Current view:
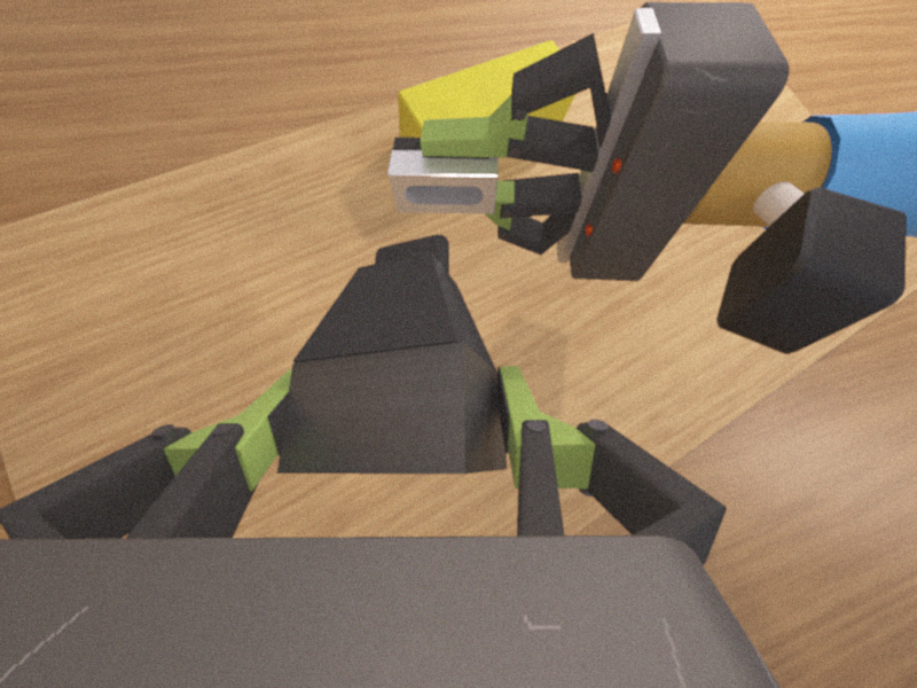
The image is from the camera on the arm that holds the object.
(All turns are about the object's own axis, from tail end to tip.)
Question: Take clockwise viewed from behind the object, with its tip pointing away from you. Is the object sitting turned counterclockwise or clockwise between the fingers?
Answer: counterclockwise
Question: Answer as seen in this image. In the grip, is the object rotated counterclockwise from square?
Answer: yes
